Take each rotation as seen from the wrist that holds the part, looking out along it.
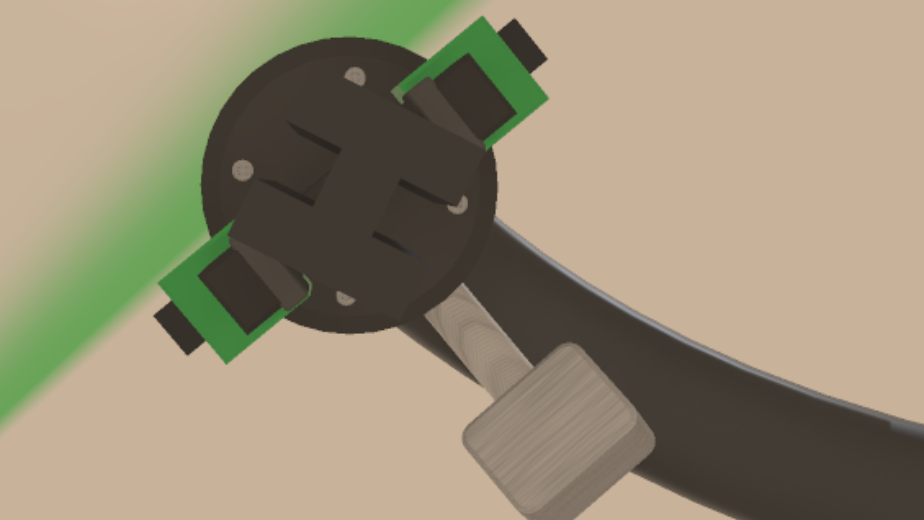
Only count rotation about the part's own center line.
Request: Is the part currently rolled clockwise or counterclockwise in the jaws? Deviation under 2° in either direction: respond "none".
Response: Clockwise
